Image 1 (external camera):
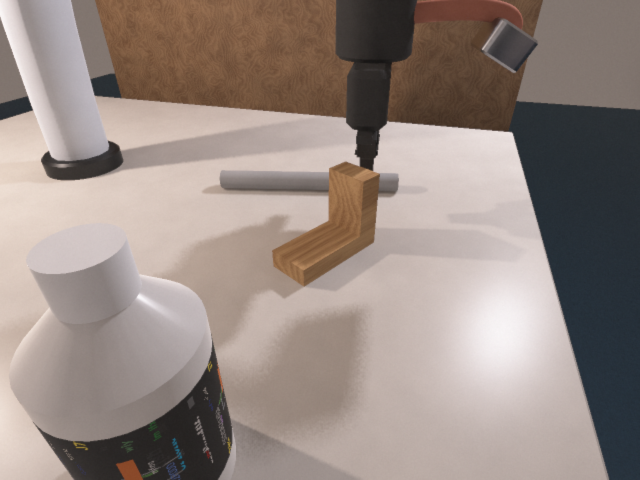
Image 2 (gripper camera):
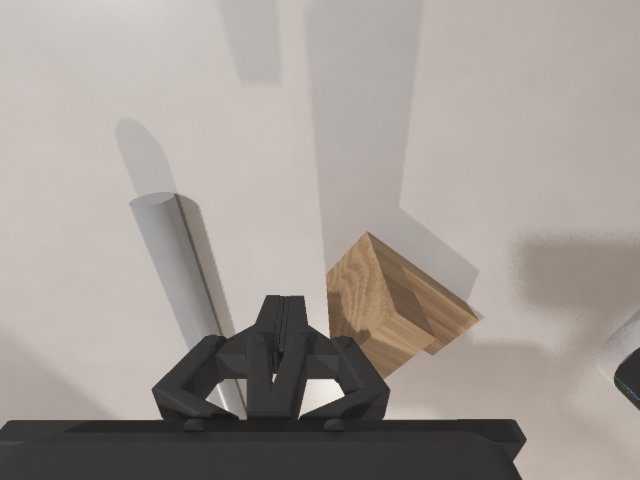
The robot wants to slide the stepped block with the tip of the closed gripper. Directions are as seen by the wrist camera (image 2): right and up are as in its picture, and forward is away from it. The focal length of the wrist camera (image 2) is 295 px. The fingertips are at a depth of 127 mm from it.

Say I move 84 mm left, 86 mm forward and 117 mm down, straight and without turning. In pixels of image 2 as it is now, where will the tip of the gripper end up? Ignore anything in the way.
(183, 441)

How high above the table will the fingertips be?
27 mm

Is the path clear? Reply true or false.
true
